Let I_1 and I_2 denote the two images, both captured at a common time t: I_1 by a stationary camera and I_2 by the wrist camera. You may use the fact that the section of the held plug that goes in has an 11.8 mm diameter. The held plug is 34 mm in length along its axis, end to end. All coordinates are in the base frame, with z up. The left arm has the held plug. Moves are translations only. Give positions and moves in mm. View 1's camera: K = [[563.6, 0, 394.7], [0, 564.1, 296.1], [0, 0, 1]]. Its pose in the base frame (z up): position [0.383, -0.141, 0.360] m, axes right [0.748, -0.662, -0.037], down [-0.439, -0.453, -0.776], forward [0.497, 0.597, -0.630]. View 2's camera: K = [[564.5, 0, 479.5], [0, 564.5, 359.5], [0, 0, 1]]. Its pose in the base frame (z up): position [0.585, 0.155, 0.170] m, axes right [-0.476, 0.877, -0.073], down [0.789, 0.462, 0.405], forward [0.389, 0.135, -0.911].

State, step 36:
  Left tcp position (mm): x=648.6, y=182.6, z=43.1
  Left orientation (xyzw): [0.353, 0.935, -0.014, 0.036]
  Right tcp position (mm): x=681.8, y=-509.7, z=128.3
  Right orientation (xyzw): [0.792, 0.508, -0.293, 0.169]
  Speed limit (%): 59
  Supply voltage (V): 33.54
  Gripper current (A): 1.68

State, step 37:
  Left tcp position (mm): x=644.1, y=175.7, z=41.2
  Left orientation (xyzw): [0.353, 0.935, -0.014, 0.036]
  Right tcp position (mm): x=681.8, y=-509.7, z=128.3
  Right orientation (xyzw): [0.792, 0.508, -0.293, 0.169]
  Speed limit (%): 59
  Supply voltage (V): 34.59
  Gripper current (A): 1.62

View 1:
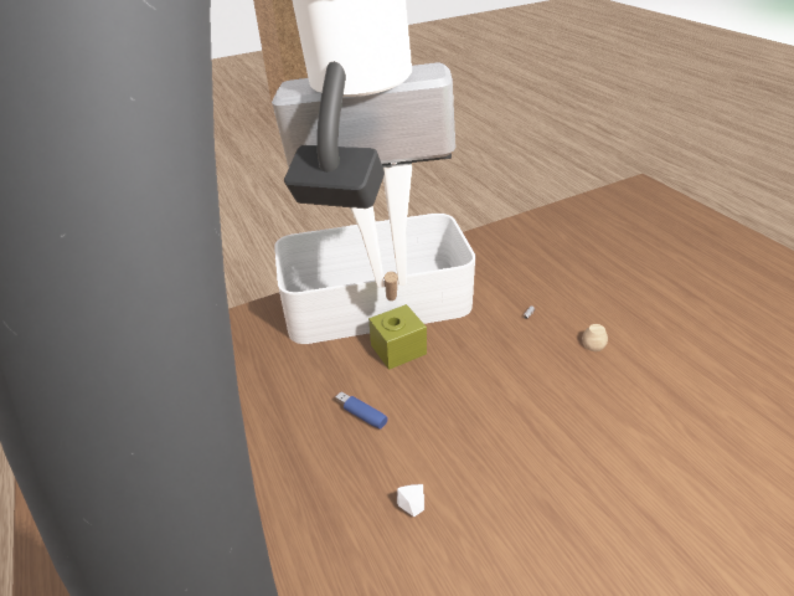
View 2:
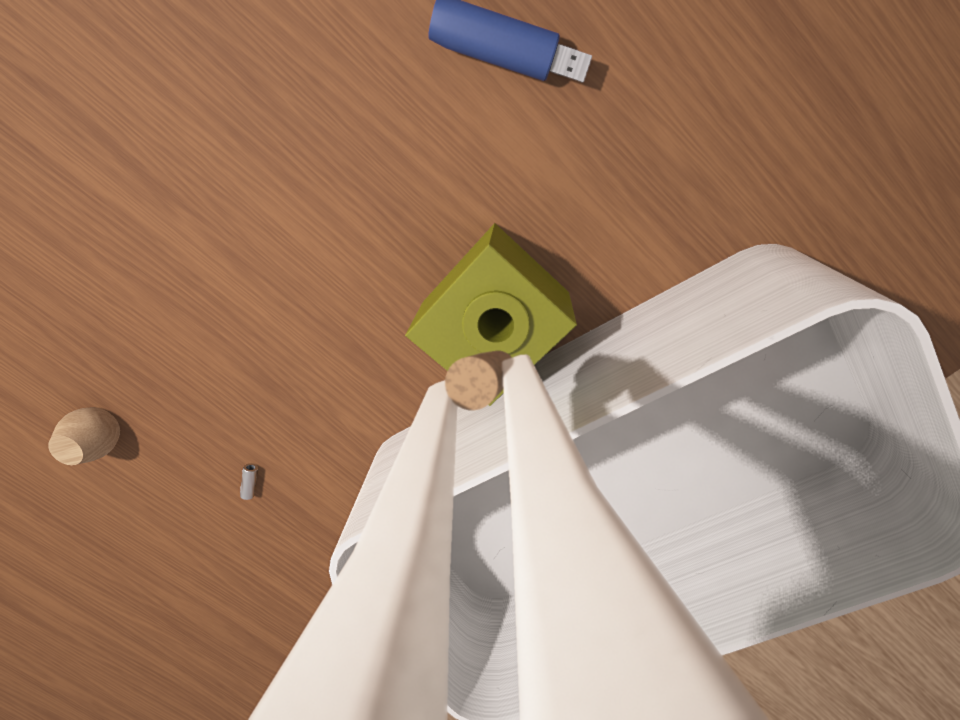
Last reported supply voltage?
34.59 V

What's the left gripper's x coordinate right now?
644.1

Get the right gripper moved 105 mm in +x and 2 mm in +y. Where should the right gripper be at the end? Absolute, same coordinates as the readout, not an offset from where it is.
x=786.8, y=-507.7, z=128.3

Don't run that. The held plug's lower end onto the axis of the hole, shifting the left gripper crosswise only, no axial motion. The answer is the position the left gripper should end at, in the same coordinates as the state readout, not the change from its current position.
x=643.4, y=172.9, z=41.2
